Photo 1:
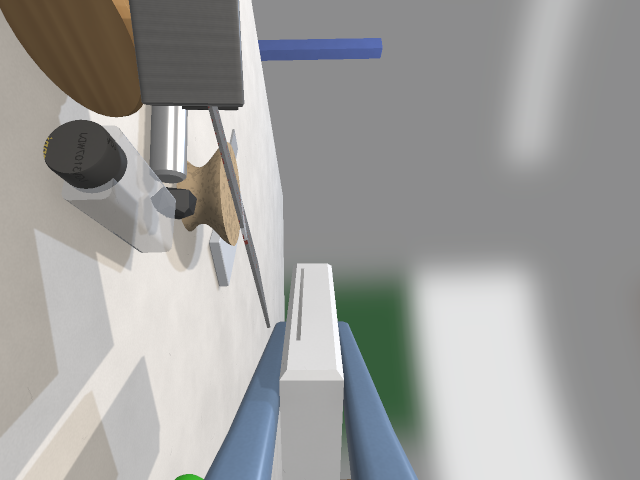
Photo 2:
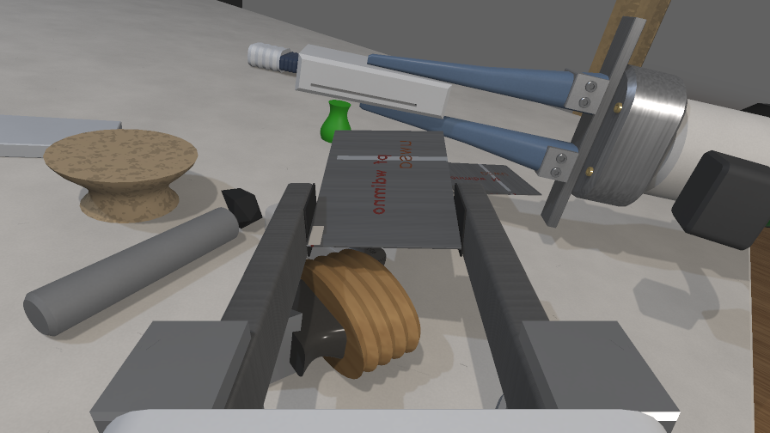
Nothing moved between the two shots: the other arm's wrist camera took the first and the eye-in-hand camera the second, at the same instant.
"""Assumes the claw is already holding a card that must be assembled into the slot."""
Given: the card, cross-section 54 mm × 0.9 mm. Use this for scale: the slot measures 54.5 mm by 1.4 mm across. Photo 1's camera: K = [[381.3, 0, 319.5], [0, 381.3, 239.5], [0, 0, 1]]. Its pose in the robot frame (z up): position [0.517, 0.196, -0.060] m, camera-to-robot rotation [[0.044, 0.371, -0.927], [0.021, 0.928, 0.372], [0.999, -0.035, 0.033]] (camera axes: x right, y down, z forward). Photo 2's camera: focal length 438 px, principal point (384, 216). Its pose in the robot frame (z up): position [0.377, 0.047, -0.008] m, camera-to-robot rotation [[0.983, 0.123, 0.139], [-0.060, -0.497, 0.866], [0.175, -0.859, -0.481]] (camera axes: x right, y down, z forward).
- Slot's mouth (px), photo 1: (300, 298)
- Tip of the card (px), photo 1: (261, 288)
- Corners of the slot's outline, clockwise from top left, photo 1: (301, 269), (304, 269), (300, 338), (296, 338)
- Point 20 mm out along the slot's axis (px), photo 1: (300, 249)
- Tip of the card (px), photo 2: (388, 131)
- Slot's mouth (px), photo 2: (364, 95)
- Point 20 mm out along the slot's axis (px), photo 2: (364, 104)
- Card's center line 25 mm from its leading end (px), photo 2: (387, 156)
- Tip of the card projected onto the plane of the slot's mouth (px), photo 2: (387, 124)
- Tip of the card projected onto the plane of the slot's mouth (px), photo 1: (263, 319)

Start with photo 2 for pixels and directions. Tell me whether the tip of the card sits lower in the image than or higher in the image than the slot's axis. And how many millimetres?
15.3 mm lower

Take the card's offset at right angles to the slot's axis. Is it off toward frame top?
No

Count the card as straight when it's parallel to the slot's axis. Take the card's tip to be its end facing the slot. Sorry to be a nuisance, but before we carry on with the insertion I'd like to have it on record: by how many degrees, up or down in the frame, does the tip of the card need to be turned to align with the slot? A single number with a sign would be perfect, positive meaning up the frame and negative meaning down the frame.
-10.8°

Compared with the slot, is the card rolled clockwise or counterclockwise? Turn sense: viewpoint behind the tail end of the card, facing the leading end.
Counterclockwise

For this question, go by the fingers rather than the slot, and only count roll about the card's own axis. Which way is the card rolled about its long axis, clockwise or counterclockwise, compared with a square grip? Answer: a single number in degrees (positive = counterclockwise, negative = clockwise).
0.2

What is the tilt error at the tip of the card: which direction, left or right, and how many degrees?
Right, 3.9°
